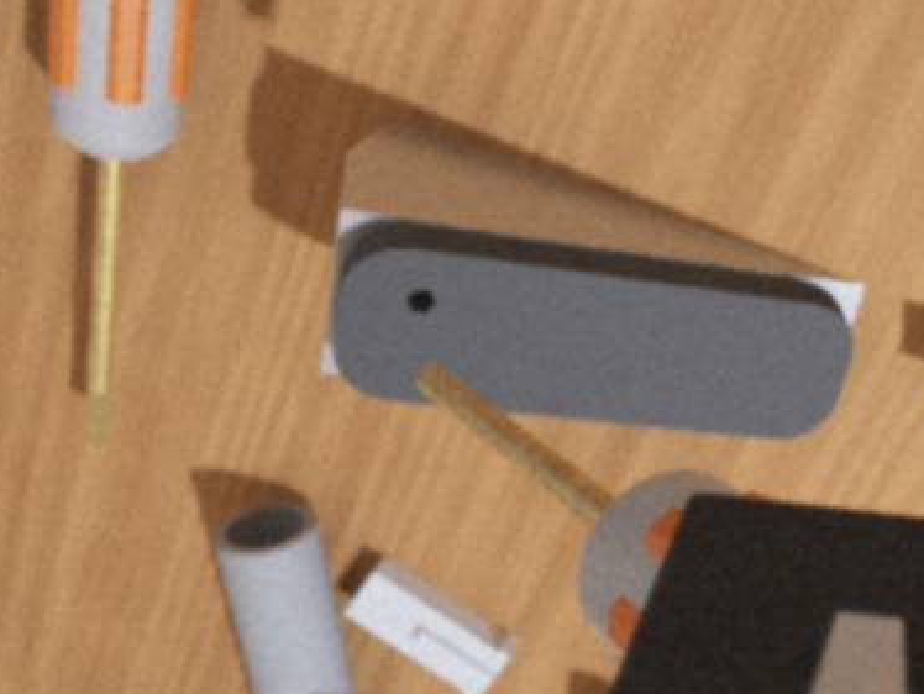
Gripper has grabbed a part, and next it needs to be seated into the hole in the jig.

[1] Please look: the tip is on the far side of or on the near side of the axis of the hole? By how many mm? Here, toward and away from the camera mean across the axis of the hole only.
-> 8 mm to the near side

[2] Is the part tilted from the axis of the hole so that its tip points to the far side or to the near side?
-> far side

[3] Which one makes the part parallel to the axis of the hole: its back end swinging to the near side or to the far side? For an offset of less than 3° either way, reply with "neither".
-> far side

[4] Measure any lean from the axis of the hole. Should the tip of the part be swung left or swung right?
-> It should be swung right.

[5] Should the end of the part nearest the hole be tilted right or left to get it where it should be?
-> right
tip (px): (429, 377)
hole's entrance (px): (421, 301)
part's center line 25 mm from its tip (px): (525, 451)
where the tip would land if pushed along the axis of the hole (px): (427, 243)
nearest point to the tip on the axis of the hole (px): (422, 440)
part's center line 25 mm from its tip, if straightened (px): (432, 529)
